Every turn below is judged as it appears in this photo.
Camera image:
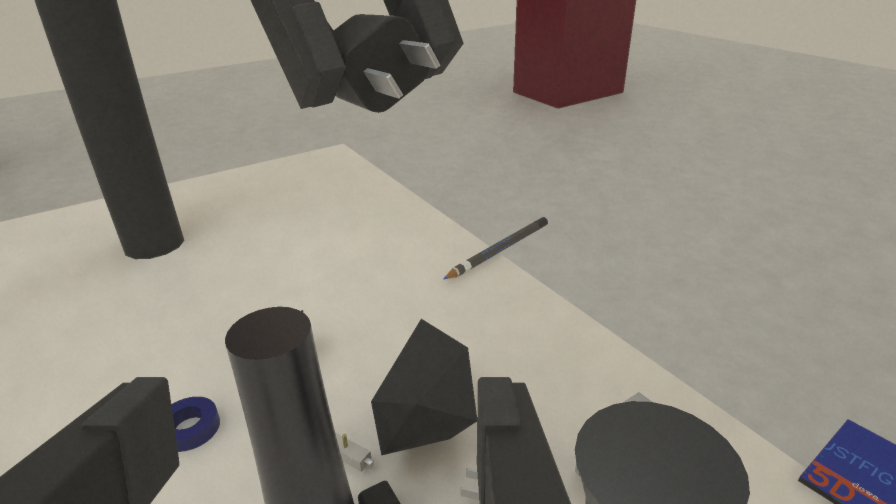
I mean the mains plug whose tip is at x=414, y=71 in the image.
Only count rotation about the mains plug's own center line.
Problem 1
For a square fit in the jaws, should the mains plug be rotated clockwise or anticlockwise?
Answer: clockwise
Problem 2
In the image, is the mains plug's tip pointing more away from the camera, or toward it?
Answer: toward
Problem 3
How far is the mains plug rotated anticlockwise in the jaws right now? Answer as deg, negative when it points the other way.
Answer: 23
